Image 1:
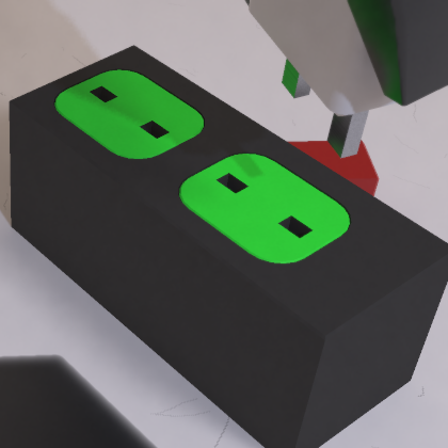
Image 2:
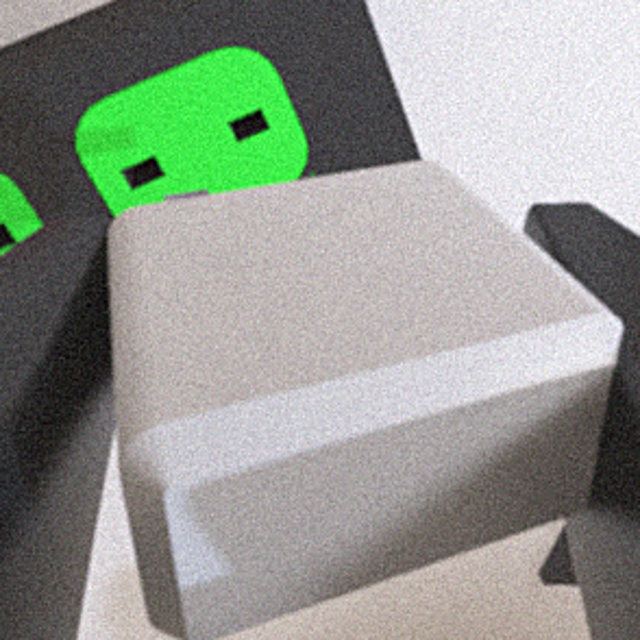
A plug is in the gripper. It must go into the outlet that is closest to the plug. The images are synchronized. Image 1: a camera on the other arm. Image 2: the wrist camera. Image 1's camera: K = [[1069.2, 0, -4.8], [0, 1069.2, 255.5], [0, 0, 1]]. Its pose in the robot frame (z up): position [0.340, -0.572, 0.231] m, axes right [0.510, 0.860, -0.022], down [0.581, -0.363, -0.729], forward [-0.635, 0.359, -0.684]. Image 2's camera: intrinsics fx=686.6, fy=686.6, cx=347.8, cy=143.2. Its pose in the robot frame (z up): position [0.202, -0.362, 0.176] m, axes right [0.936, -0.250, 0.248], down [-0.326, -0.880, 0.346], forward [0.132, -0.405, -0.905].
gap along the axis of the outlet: 32 mm

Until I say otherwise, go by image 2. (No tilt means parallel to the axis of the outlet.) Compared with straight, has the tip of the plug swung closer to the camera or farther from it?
closer

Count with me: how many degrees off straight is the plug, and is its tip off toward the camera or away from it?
3.2 degrees, toward the camera.
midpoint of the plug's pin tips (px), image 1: [317, 118]
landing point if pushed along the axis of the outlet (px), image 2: [239, 123]
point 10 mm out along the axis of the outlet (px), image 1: [269, 174]

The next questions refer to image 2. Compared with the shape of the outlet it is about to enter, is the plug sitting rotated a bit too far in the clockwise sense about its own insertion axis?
Yes
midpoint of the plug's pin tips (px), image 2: [261, 190]

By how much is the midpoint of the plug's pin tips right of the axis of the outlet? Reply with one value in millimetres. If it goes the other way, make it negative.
9

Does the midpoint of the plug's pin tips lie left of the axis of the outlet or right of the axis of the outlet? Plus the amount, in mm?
right, 9 mm

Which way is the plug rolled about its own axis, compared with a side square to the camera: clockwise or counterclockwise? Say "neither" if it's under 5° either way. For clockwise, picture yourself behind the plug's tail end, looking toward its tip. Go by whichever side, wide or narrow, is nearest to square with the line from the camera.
clockwise
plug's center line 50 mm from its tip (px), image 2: [382, 441]
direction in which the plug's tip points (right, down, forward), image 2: [-0.32, -0.38, 0.87]
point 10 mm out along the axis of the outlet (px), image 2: [199, 168]
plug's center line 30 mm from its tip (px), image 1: [342, 11]
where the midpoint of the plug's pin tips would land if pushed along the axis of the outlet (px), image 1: [294, 221]

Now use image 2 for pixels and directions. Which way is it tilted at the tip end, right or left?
left

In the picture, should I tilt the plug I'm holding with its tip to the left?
No
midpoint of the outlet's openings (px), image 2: [196, 149]

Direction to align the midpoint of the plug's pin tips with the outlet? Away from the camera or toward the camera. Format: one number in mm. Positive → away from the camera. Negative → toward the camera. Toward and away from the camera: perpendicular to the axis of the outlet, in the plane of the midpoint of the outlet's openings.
3
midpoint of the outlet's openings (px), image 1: [263, 204]

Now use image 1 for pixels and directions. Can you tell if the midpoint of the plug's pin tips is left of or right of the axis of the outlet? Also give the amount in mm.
right, 8 mm

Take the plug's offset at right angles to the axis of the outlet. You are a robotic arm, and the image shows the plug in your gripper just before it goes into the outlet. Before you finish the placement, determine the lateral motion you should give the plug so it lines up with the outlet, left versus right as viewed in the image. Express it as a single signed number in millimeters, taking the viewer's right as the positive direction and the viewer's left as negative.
-8 mm
